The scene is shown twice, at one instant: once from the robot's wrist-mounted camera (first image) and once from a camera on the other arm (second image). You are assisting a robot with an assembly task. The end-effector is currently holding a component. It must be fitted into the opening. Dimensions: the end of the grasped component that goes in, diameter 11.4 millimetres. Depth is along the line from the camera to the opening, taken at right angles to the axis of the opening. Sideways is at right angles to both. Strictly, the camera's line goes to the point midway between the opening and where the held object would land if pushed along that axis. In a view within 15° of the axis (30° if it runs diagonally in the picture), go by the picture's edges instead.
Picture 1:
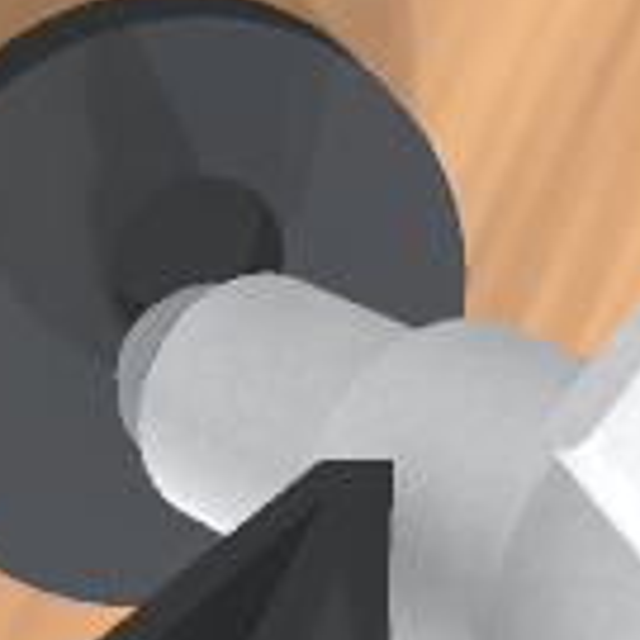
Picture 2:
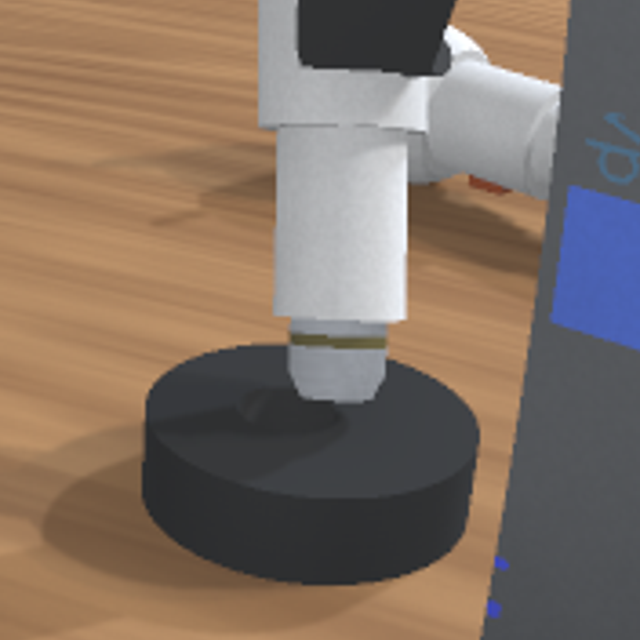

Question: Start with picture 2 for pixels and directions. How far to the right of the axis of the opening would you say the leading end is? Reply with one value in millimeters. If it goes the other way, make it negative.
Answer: 5.7
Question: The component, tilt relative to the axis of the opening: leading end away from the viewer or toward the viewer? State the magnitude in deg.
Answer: Toward, 21°
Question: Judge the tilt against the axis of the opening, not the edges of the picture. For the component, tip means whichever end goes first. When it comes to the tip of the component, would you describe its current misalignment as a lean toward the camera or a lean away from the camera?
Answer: Toward
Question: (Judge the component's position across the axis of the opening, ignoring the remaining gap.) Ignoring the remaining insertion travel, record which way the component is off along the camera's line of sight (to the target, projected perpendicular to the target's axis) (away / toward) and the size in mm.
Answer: Toward, 1.2 mm
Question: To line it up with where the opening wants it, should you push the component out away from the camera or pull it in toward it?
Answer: Push out
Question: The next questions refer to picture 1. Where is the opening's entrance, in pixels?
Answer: [198, 262]
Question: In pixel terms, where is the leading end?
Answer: [173, 360]
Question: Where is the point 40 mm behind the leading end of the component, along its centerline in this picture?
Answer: [535, 537]
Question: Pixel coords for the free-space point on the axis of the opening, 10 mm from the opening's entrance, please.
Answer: [222, 306]
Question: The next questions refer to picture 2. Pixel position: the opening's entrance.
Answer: [286, 408]
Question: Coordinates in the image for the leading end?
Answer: [336, 397]
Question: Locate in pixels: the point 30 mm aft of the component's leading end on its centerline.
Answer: [342, 138]
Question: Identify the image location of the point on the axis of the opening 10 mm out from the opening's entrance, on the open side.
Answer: [292, 331]
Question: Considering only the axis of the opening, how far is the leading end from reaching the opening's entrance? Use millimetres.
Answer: 2.7 mm
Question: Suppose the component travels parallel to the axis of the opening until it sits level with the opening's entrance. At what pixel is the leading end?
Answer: [334, 418]
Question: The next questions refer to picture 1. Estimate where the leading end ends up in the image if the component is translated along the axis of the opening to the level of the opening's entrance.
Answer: [167, 347]
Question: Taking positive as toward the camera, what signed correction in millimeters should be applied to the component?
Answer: +4.1 mm
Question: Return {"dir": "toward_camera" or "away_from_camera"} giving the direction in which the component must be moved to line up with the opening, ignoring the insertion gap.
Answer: {"dir": "toward_camera"}
